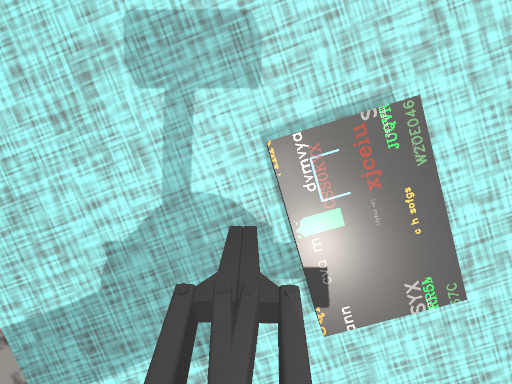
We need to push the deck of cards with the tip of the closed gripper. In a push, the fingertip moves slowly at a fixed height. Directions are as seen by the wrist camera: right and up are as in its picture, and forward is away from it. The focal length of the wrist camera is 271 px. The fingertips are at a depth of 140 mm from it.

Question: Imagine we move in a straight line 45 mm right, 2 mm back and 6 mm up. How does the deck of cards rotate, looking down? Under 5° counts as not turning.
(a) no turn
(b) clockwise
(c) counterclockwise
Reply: a
